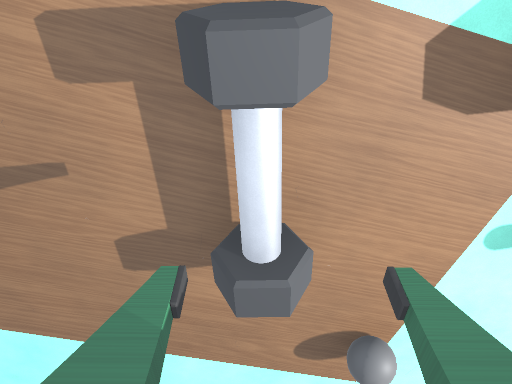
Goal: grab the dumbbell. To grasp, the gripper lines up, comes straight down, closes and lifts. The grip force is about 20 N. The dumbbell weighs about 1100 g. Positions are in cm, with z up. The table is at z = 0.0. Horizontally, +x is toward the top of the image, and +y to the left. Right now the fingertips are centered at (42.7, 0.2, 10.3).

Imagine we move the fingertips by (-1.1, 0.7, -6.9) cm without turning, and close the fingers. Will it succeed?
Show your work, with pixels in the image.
Open fingertips: (197, 187) and (326, 188)
Their height above the table: 3.4 cm
Way in: clear.
The fingers overlap it by 0.6 cm from their tips.
They meet a corner or a slope.
That's too steep for friction to hold.
Answer: No

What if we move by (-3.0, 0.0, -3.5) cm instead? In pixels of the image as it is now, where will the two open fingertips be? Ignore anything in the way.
(206, 259) and (349, 260)

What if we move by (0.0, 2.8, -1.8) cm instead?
(121, 235) and (295, 236)

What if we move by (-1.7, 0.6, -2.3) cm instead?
(186, 258) and (345, 259)
